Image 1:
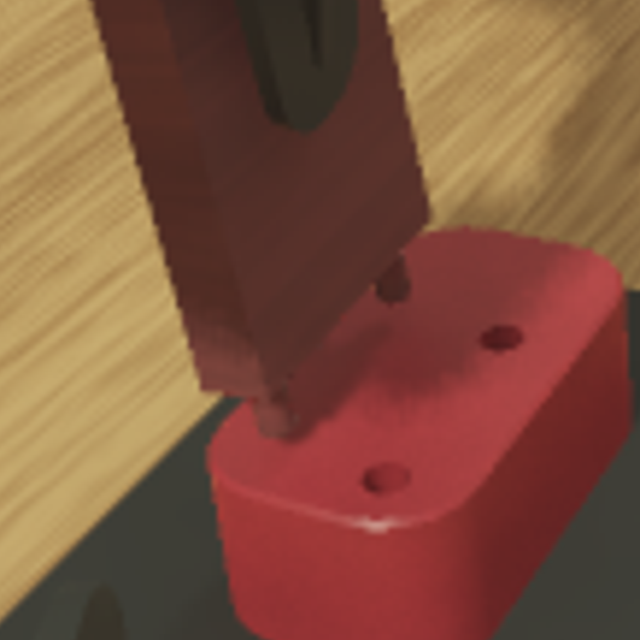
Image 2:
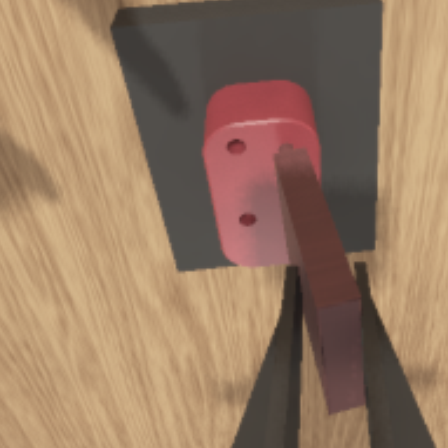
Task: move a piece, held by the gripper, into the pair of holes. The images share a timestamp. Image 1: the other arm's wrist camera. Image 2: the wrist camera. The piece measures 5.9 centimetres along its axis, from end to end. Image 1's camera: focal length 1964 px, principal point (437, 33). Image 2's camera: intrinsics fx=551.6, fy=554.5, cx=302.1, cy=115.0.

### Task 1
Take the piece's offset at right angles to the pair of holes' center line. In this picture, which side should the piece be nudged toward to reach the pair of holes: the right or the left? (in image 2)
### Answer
It should be nudged toward the left.

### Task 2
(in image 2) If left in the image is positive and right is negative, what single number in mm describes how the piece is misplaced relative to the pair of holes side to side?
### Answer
-14.8 mm

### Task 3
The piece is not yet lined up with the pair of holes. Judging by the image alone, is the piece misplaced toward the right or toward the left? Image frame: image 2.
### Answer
Toward the right

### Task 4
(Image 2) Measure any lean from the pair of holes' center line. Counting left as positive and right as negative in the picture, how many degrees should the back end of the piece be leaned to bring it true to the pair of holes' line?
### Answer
7°

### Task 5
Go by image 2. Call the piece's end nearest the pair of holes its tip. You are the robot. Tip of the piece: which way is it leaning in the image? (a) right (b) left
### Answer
b
